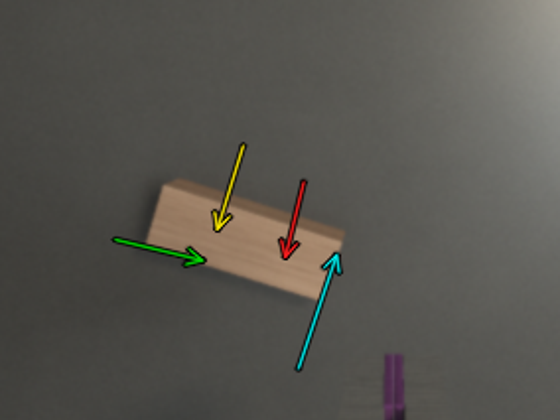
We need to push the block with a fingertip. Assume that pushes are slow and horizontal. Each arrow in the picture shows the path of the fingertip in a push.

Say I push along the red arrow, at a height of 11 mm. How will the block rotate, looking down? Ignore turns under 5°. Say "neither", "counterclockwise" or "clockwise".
clockwise
